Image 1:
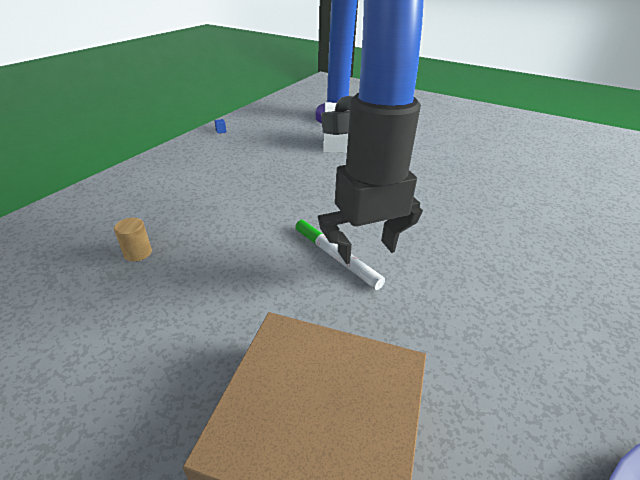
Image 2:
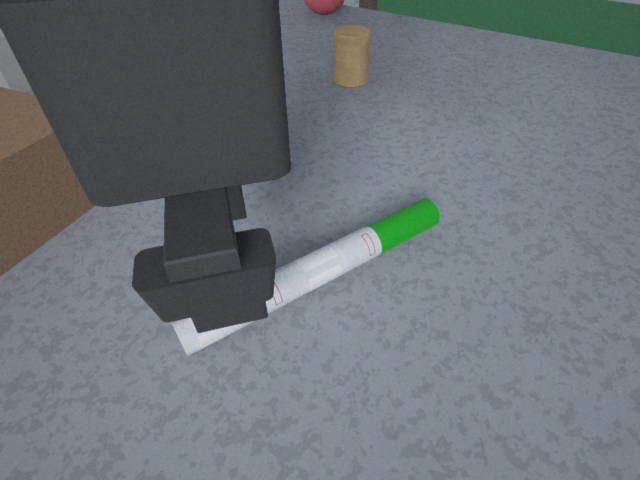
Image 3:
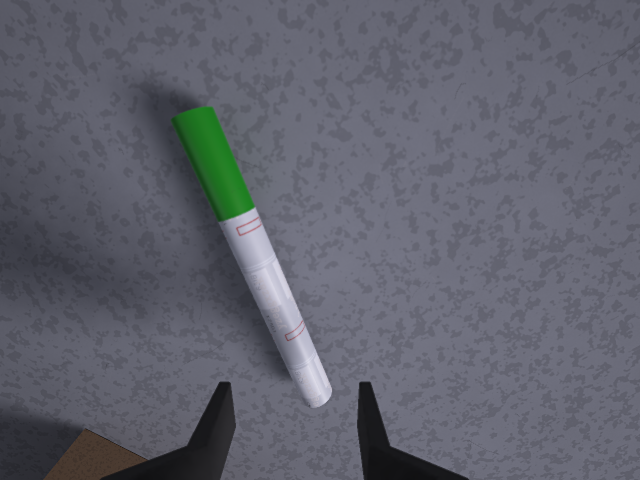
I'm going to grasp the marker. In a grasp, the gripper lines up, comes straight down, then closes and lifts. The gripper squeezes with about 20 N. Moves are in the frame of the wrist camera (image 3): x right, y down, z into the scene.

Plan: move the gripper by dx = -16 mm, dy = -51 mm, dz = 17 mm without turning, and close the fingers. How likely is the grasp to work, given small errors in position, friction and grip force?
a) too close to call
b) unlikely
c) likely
c

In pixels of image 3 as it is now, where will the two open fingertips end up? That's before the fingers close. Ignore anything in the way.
(210, 272) and (318, 272)

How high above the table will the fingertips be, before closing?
5 mm
